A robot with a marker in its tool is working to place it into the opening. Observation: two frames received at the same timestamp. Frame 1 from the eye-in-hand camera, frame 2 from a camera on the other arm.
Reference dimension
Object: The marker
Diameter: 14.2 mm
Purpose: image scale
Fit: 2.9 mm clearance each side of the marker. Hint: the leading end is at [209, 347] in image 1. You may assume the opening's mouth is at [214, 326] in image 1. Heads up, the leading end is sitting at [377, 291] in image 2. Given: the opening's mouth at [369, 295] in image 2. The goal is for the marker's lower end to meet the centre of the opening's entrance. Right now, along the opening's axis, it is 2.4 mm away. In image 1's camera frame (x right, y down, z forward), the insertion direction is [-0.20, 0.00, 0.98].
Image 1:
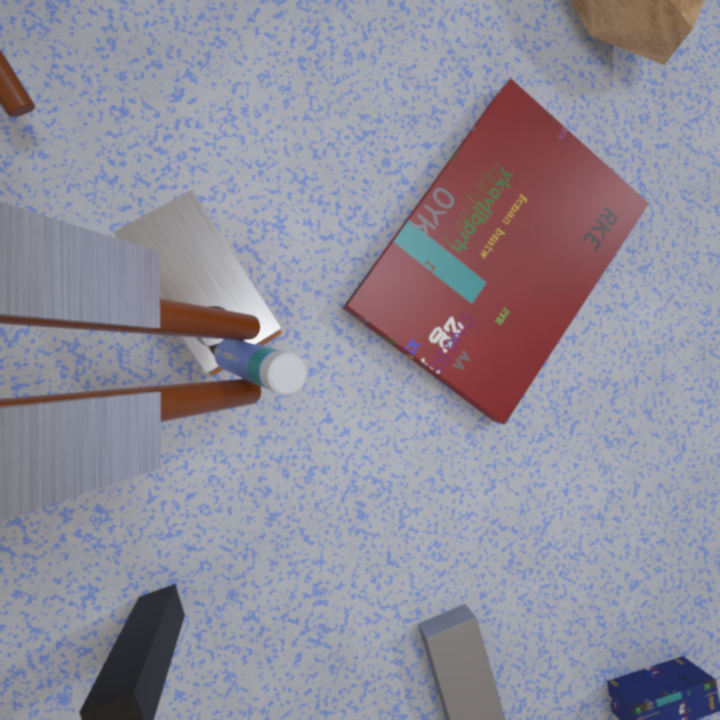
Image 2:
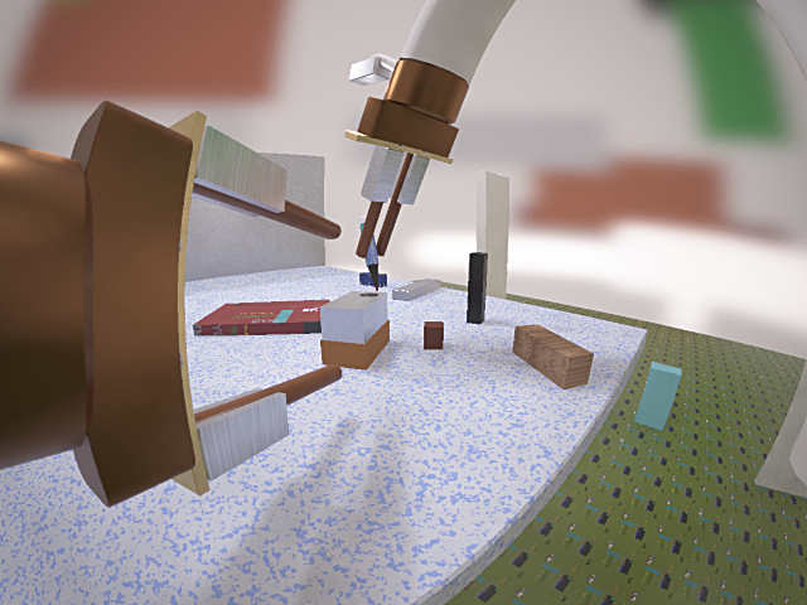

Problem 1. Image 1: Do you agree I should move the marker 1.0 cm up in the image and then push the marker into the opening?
Not yet. Tilt the marker's rear end 23° left and 7° up in the image, pivoting on its leading end. Then make that move, and push it straight in.
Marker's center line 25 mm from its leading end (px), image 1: [227, 353]
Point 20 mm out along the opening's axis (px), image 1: [210, 323]
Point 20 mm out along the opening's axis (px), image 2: [368, 276]
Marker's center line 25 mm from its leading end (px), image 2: [373, 269]
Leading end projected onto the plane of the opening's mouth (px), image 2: [377, 293]
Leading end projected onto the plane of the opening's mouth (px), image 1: [210, 347]
